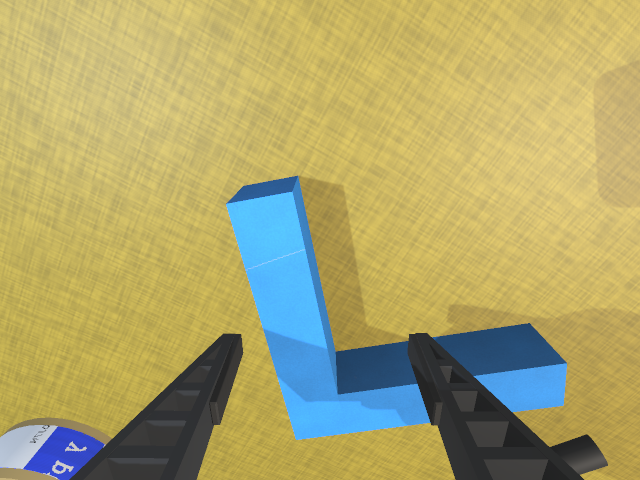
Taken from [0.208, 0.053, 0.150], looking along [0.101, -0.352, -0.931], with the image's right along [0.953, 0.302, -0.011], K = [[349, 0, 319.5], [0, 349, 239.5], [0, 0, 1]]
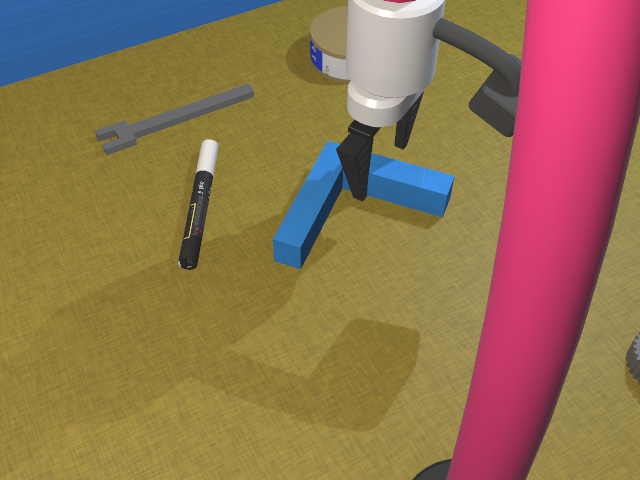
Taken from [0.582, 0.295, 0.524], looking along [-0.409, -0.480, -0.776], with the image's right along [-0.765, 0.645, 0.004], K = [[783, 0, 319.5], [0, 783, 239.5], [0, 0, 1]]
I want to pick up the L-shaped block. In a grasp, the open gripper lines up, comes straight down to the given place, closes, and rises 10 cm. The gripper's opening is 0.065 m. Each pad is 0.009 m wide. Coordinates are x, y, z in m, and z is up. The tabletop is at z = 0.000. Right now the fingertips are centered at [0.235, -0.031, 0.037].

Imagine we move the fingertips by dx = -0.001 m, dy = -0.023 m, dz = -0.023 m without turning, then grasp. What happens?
It's held firmly, and lifts cleanly.
